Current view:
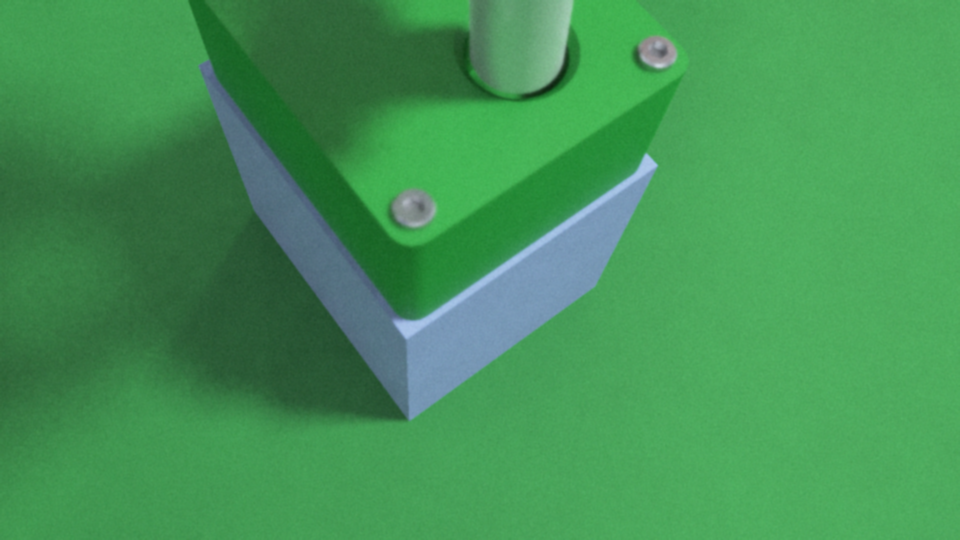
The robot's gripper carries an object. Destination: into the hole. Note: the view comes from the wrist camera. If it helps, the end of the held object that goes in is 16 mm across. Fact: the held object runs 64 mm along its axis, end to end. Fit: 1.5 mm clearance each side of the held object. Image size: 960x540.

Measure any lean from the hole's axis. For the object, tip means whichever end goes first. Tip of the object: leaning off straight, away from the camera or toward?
Away
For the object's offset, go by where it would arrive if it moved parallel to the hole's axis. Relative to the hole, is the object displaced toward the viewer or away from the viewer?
Toward the viewer
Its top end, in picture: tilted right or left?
left
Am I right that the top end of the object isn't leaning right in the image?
Yes
